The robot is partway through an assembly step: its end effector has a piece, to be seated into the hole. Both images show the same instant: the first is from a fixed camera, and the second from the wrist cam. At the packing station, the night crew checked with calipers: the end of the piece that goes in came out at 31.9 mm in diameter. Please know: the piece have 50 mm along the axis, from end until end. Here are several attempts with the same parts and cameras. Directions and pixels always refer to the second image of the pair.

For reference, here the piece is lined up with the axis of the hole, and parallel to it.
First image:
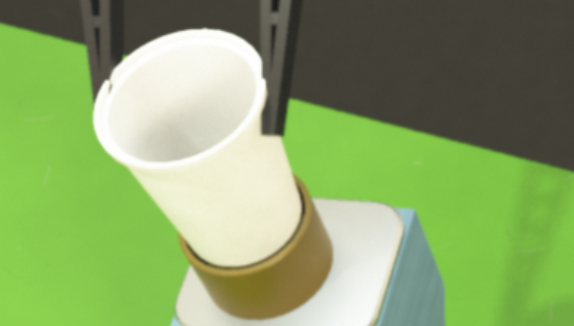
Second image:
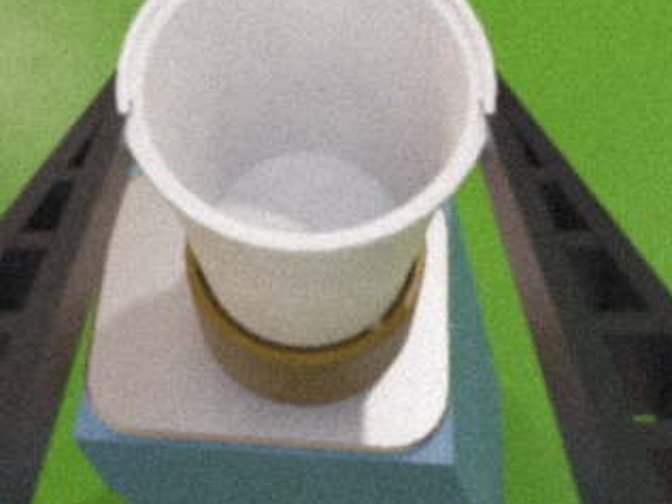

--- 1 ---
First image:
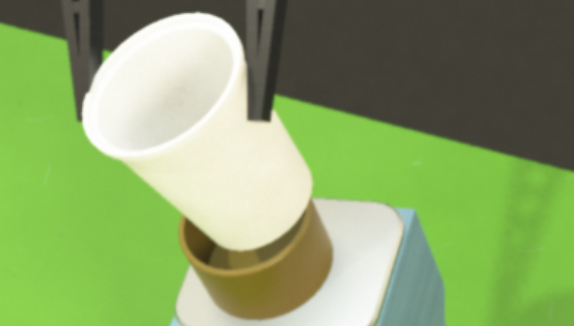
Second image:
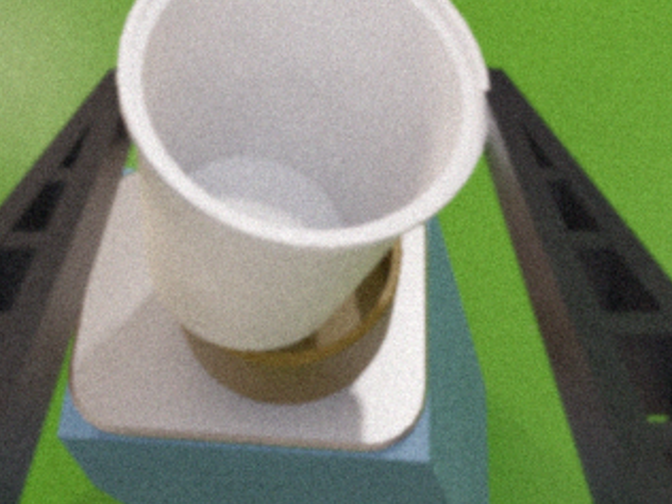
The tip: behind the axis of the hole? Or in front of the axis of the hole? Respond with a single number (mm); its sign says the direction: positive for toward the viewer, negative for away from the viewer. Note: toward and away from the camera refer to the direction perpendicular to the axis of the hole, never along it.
+1.9
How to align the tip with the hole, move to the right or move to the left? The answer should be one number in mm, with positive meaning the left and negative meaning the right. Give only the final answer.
-5.3
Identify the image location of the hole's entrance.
(284, 245)

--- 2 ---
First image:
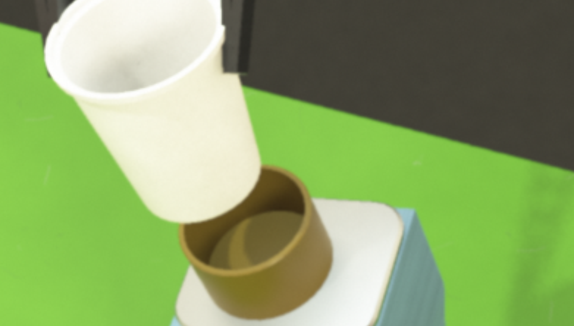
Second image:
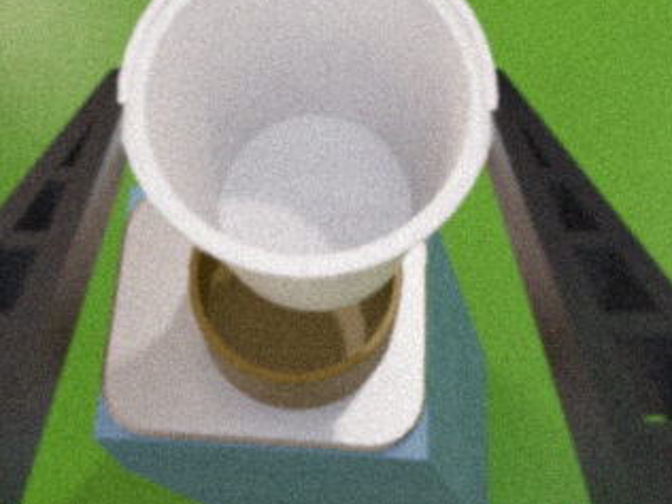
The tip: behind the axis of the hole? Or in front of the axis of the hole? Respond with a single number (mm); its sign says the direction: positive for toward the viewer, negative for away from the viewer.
-3.1
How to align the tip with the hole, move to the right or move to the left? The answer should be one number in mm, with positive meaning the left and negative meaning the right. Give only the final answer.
+3.6
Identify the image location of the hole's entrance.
(295, 272)

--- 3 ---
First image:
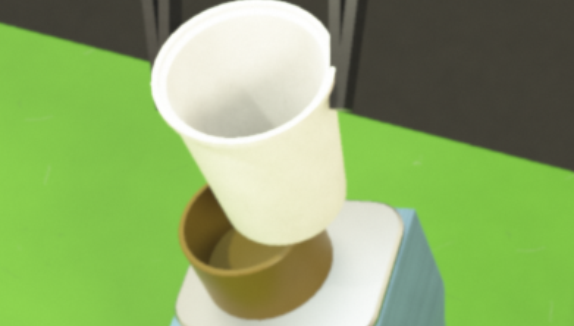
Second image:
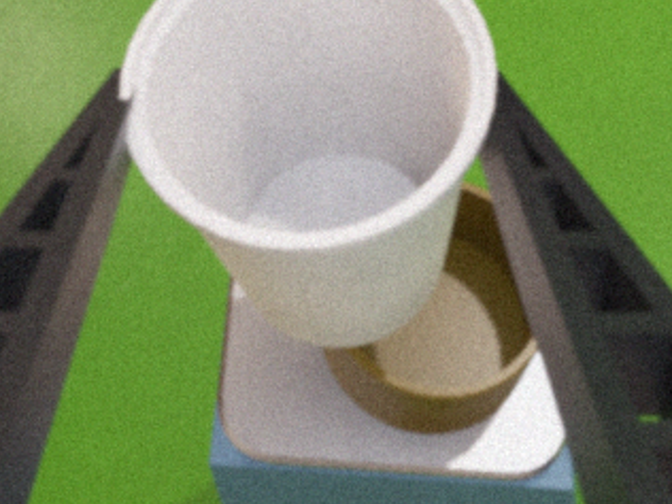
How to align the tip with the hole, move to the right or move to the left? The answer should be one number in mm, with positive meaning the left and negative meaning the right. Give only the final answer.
-16.1
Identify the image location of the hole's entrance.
(437, 280)

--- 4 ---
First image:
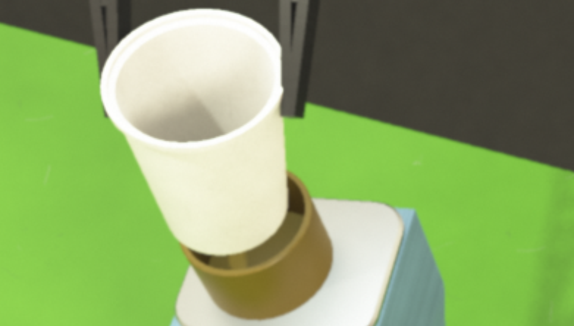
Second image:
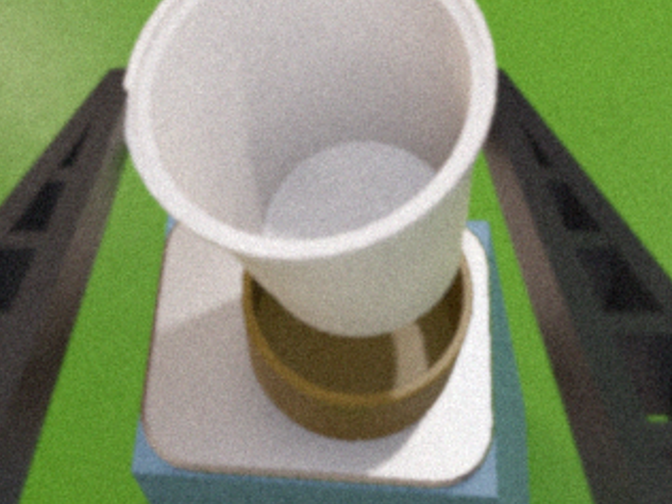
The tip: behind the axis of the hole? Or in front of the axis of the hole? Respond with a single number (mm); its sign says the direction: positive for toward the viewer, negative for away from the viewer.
-4.3
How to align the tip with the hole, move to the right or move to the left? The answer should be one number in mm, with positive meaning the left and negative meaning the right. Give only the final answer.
-0.5
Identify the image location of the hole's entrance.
(357, 286)

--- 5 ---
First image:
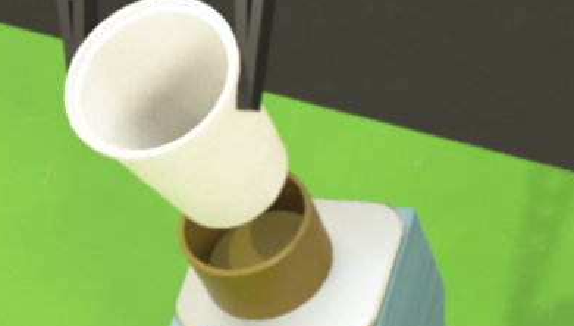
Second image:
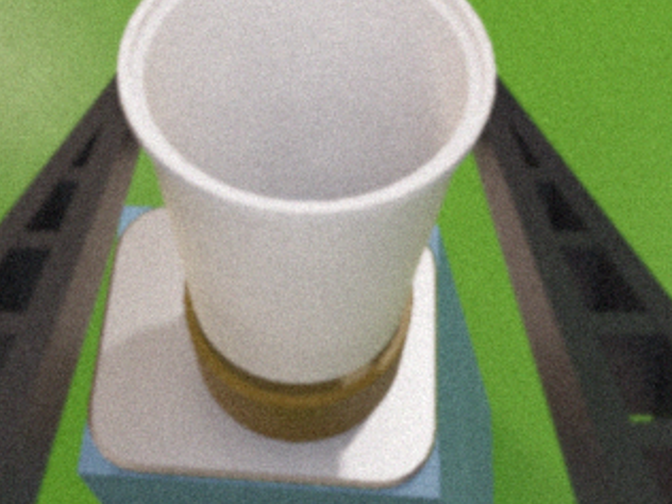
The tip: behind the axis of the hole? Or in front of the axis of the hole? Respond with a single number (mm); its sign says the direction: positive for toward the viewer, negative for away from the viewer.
+4.3
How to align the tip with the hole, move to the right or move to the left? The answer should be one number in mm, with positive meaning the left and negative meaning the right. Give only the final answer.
0.0
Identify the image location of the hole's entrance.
(299, 288)
